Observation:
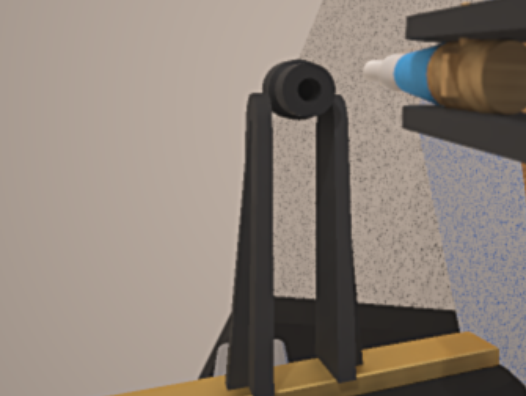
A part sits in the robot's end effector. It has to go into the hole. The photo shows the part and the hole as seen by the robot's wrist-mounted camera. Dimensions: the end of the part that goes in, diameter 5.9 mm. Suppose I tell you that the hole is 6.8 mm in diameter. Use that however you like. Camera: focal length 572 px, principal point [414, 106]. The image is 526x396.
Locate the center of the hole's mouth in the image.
[309, 90]
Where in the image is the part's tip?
[373, 71]
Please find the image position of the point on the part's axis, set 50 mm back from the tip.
[480, 76]
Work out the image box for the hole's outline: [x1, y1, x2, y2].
[297, 77, 321, 102]
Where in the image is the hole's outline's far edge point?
[321, 89]
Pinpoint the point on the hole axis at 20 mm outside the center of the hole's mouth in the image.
[330, 90]
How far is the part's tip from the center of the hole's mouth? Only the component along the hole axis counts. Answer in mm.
Can't tell exactly from nearly end-on: about 7 to 24 mm. A look from the side would settle it.
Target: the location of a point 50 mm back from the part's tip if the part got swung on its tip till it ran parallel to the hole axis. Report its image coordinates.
[470, 64]
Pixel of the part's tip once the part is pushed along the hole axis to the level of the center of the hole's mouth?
[353, 73]
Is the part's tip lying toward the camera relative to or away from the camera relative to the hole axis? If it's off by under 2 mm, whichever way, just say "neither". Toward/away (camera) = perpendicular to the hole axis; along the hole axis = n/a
Away
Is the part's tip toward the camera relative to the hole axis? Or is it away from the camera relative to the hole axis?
Away
